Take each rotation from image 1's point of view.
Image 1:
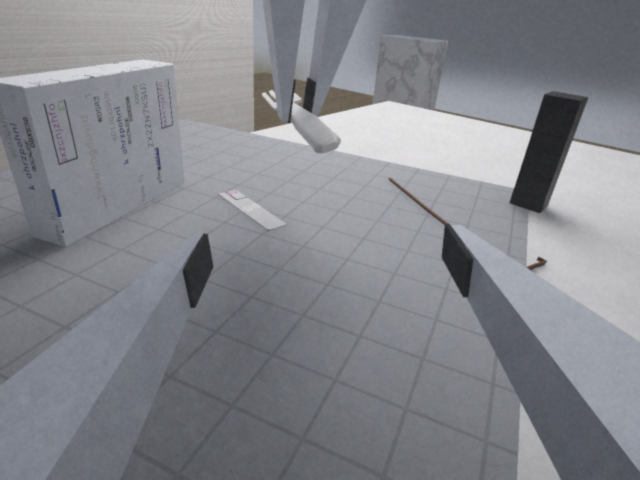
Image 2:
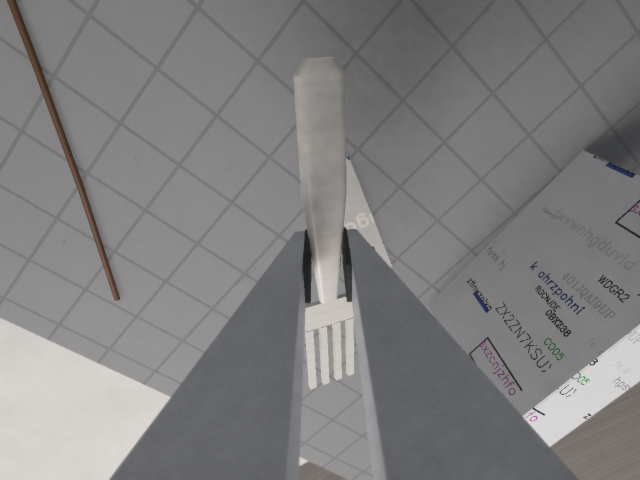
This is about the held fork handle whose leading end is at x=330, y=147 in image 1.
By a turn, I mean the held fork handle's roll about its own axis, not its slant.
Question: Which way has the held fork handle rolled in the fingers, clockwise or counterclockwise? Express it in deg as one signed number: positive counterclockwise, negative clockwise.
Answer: 23.2
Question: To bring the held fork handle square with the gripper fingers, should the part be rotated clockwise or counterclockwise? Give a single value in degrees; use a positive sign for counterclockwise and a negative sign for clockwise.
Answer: -23.2
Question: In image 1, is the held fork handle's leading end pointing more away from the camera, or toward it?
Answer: Toward
